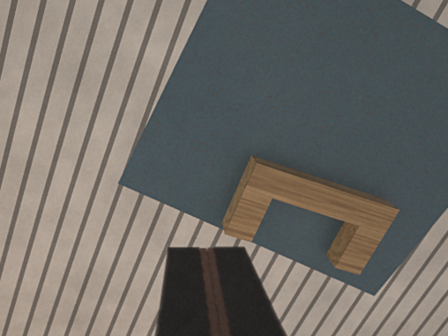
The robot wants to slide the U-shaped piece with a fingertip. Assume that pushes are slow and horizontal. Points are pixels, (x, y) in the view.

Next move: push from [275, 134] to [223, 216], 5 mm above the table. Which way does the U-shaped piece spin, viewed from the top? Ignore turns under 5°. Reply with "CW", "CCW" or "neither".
CCW
